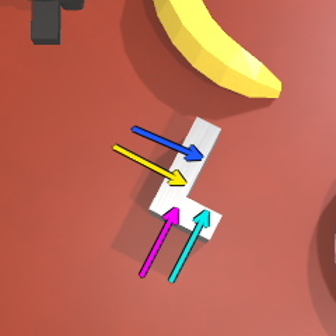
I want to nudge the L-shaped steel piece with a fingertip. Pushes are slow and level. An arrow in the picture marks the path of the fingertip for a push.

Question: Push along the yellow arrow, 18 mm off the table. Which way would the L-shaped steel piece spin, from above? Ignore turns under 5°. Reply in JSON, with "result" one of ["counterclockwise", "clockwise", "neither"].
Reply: {"result": "neither"}
